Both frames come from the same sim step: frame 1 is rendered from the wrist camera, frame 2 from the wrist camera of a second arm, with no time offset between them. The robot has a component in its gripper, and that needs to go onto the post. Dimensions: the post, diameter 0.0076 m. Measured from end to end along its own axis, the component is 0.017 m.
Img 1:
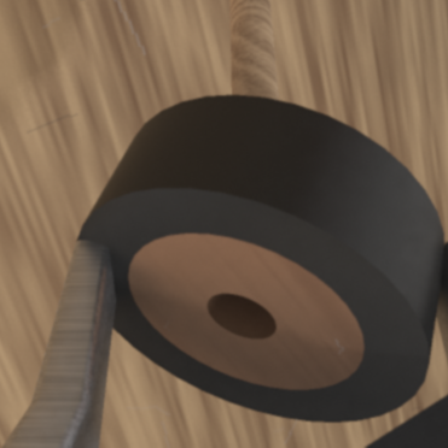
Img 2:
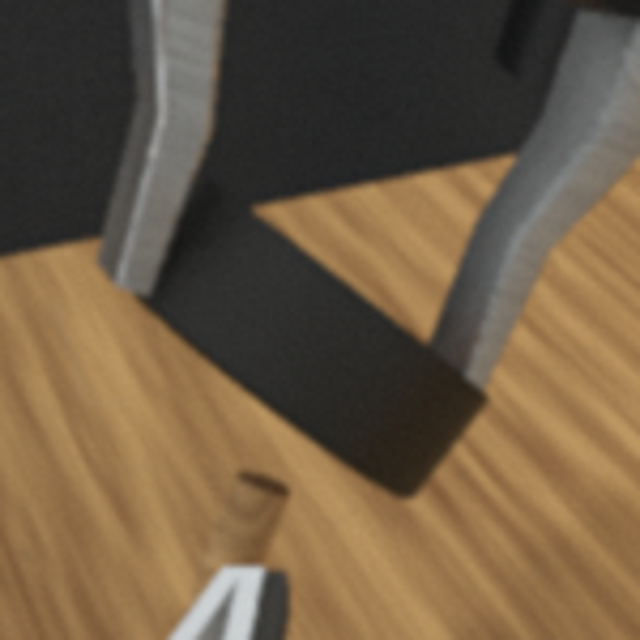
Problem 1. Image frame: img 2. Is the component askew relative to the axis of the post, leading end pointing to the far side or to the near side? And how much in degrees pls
8 degrees to the near side
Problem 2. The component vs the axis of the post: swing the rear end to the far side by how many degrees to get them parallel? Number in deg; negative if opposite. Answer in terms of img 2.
-8
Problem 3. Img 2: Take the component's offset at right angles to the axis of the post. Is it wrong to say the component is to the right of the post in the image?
Yes
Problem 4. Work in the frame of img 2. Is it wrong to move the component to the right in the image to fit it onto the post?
No
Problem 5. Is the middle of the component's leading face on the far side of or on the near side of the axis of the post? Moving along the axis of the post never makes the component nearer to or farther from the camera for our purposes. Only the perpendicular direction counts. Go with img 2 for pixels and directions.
far side
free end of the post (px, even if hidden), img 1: [257, 144]
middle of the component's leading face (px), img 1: [277, 214]
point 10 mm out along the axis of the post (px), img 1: [260, 196]
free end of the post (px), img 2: [263, 482]
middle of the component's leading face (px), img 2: [269, 392]
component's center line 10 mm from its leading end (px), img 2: [317, 331]
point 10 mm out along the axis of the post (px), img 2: [290, 411]
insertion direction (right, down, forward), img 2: [-0.36, 0.93, 0.07]
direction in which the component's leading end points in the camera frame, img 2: [-0.61, 0.79, -0.10]
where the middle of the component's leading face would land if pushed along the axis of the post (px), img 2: [239, 470]
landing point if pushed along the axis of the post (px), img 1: [273, 156]
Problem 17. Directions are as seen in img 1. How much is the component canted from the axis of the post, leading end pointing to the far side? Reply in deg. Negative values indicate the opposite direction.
2
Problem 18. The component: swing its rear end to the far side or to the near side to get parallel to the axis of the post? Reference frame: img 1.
far side
